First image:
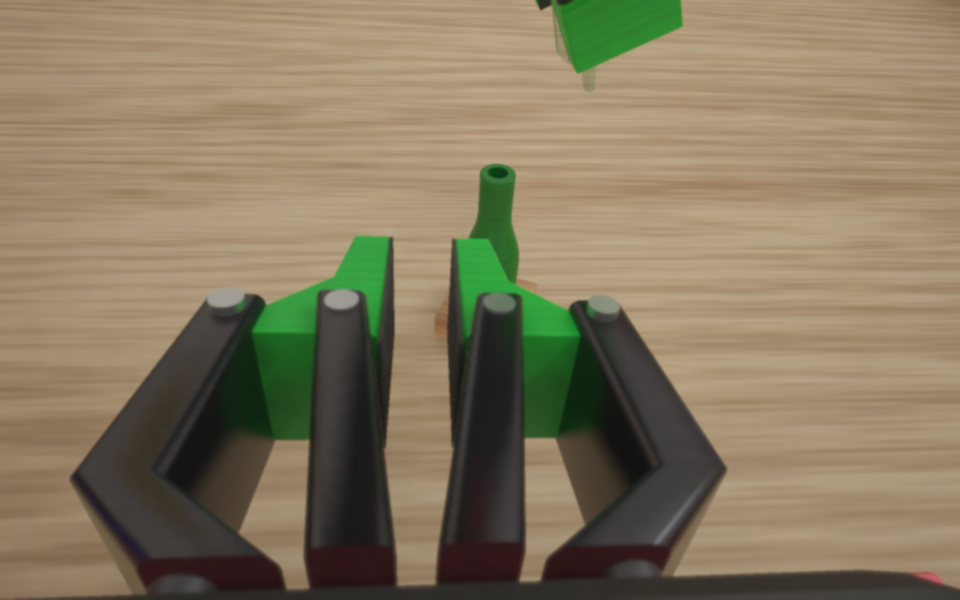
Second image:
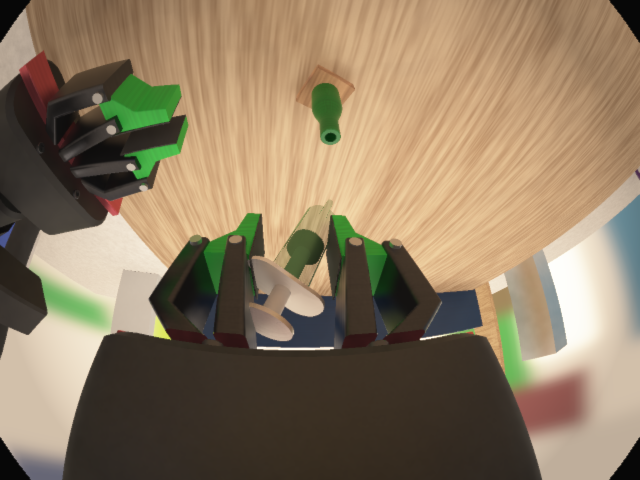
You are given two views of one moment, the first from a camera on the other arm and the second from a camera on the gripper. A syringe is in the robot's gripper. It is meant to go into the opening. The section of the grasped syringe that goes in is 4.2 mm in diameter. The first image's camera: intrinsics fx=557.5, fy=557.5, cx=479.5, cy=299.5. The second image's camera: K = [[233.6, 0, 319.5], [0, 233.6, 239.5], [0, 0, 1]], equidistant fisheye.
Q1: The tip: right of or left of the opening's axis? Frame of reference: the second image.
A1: Left
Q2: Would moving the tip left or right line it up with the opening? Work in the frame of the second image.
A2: Right
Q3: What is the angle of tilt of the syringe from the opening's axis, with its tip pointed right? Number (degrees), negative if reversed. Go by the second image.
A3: 18
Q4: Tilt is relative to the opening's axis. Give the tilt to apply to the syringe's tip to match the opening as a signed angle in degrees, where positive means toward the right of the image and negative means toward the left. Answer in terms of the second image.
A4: -18°
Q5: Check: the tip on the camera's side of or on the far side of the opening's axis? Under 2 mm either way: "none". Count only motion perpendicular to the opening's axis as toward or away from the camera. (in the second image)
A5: Far side
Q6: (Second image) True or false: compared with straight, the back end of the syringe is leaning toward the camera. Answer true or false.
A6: true
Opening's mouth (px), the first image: [498, 172]
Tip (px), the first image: [589, 87]
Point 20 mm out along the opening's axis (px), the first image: [503, 110]
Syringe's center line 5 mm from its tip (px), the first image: [589, 74]
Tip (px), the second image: [330, 202]
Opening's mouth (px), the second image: [330, 137]
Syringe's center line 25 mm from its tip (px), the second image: [315, 229]
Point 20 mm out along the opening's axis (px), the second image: [333, 161]
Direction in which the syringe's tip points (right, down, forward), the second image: [0.31, -0.62, 0.72]
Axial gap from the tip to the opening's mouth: 25.7 mm
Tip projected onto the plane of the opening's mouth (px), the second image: [327, 169]
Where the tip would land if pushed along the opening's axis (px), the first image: [574, 167]
